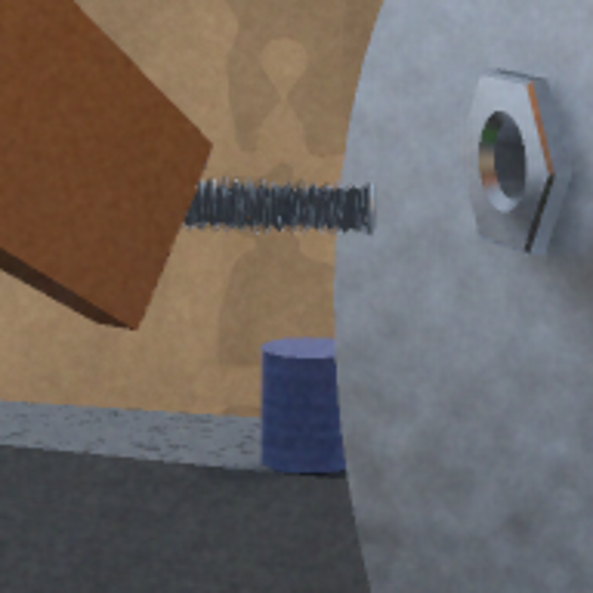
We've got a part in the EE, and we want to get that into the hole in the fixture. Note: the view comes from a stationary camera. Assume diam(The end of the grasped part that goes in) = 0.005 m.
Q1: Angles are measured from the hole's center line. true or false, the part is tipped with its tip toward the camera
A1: true
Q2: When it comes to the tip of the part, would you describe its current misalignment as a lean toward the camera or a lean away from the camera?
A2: Toward
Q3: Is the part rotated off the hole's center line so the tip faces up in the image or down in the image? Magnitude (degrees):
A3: Down, 5 degrees
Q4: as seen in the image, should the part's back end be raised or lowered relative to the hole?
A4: it should be lowered.
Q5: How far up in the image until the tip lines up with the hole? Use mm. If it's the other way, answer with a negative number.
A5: 3
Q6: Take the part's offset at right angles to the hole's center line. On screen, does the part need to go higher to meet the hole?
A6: Yes
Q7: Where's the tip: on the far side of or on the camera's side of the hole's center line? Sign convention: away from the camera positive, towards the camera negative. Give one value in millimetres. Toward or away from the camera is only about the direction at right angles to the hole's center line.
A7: 10
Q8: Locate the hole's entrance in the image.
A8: (502, 161)
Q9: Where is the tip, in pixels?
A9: (374, 209)
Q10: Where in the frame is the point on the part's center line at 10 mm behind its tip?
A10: (257, 205)
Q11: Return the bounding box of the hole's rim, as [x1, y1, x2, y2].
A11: [483, 122, 520, 200]
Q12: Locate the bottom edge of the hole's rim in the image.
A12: (504, 200)
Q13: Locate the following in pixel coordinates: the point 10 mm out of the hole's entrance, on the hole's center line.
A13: (393, 167)
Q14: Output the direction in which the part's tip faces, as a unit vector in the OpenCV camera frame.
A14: [1.00, 0.03, -0.04]
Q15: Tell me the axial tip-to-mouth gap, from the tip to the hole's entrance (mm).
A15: 7 mm
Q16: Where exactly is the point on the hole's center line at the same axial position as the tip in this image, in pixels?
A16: (423, 165)
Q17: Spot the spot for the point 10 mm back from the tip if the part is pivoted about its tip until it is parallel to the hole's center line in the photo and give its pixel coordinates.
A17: (266, 216)
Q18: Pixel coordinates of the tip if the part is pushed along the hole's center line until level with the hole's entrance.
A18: (450, 204)
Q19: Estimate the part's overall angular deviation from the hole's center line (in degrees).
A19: 27 degrees
